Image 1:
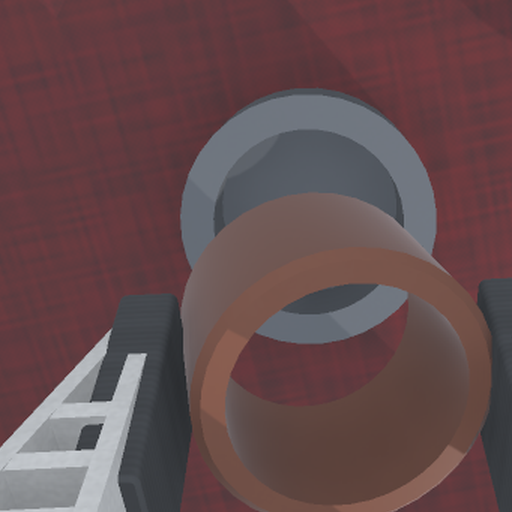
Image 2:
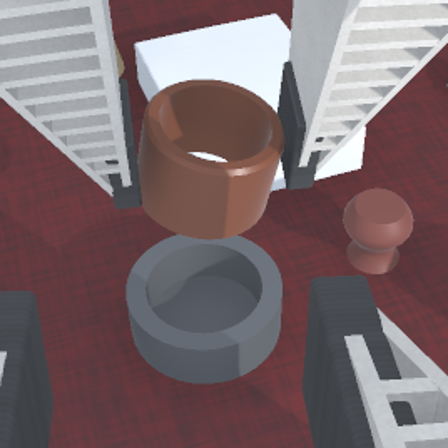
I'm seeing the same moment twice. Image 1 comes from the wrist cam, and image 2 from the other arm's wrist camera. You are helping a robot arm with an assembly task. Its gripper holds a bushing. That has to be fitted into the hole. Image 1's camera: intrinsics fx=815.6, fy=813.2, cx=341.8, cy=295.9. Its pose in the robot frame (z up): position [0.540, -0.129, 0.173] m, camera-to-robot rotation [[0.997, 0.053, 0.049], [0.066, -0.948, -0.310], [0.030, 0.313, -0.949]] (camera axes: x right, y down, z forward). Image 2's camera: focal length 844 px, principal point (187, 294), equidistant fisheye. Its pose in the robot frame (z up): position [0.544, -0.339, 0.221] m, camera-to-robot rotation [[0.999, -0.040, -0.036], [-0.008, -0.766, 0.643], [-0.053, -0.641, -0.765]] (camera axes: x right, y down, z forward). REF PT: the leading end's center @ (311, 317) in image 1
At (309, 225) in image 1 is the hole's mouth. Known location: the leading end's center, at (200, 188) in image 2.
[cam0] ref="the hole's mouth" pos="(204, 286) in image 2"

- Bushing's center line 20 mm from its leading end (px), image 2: (213, 135)
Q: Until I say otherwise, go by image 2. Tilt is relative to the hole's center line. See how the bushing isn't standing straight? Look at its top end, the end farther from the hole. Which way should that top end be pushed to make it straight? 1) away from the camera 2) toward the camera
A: 1
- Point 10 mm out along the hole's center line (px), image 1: (308, 237)
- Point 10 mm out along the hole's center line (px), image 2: (202, 265)
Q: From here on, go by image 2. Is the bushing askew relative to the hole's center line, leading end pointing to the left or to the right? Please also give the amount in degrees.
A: Left, 11 degrees
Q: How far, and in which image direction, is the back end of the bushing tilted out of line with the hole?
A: 11° to the right
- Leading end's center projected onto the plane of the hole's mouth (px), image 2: (206, 293)
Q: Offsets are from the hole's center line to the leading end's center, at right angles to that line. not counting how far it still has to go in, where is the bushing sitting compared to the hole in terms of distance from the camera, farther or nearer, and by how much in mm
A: nearer, 2.9 mm
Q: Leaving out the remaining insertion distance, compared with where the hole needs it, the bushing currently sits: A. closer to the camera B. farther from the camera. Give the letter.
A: A
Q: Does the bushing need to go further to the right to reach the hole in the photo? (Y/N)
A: N
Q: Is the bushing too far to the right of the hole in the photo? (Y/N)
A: Y
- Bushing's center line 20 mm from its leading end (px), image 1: (341, 381)
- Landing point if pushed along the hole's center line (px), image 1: (312, 240)
